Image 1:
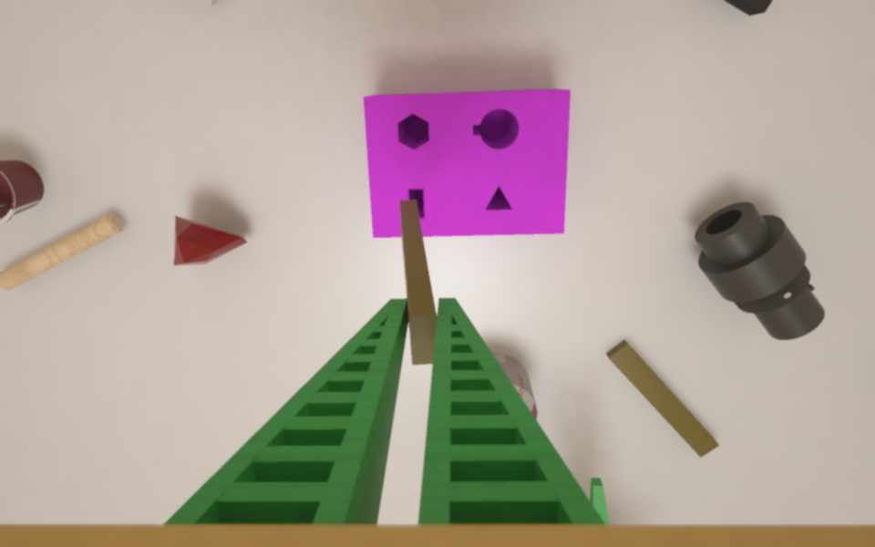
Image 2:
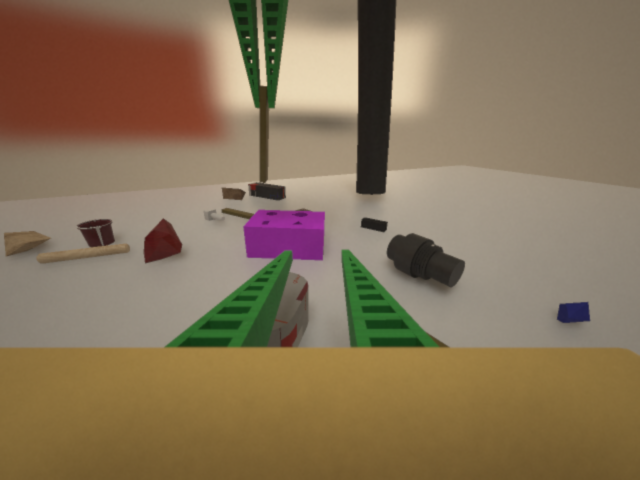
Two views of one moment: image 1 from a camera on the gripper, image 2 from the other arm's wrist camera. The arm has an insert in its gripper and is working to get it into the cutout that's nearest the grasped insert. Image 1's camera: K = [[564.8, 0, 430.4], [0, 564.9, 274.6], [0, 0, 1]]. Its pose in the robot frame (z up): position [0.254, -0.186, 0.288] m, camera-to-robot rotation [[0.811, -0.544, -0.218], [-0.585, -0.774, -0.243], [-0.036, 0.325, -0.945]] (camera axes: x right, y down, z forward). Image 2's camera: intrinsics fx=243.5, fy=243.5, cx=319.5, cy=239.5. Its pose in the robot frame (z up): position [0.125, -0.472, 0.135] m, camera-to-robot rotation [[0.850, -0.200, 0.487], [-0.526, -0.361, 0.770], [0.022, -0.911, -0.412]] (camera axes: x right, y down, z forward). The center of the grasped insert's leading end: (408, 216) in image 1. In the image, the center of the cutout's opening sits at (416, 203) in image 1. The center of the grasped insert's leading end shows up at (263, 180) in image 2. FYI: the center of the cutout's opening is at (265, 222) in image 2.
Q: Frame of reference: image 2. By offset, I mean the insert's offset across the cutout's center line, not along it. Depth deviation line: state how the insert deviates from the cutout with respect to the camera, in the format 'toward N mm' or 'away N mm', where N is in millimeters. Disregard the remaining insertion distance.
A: away 5 mm

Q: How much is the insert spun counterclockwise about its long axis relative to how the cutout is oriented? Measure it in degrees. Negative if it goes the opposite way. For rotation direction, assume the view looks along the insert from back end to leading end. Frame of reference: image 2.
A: 0.0

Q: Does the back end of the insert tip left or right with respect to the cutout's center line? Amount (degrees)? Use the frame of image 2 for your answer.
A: Right, 4.4°

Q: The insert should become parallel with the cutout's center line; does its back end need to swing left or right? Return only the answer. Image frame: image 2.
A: Left

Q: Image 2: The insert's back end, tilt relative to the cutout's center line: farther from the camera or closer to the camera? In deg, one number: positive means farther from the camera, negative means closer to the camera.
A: -7.8

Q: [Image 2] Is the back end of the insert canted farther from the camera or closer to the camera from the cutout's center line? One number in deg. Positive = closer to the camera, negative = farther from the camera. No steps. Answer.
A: 7.8

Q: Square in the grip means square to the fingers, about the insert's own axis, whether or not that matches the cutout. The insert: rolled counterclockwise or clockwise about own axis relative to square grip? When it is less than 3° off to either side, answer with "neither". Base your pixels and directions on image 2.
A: neither
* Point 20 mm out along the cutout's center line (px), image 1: (413, 213)
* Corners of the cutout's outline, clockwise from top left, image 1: (408, 189), (423, 189), (424, 218), (409, 218)
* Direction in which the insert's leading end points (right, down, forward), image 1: [-0.08, -0.42, 0.90]
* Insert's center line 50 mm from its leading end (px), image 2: (264, 130)
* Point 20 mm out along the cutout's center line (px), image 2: (264, 205)
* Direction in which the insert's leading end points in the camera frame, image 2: [-0.13, 0.85, 0.51]
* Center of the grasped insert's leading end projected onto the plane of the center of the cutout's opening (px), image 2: (266, 220)
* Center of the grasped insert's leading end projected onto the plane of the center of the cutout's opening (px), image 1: (416, 193)

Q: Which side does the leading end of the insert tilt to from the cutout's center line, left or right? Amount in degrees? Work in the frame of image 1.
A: Left, 6.5°
